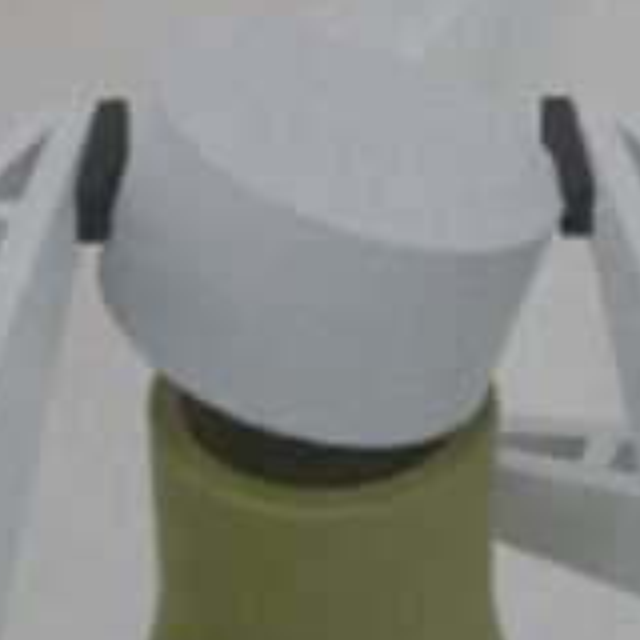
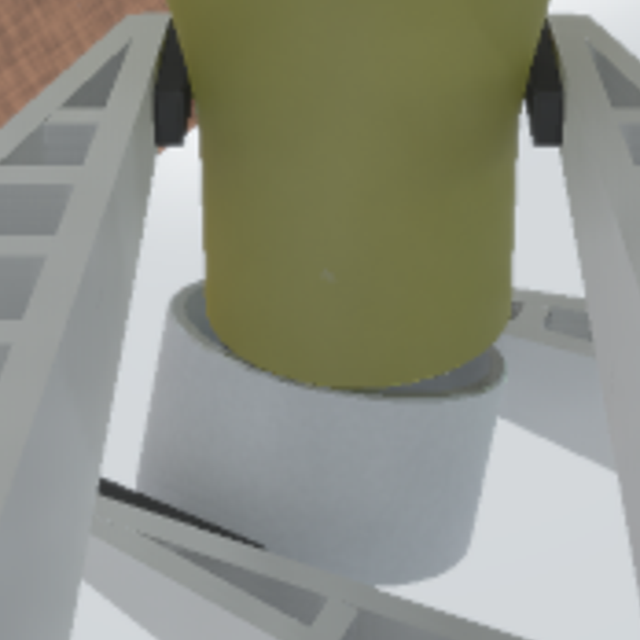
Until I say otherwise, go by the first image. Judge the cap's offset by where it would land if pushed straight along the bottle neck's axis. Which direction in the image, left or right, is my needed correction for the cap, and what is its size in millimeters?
Right, 2.1 mm

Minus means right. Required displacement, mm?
-2.1 mm

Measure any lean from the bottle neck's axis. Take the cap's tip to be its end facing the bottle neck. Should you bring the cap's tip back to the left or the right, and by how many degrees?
The right, 18°

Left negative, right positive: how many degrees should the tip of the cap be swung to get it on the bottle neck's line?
18°

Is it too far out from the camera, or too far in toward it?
Too far out from the camera, 3.0 mm.

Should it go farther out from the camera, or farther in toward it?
Farther in toward the camera, 3.0 mm.

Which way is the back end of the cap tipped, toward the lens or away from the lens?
Away from the lens
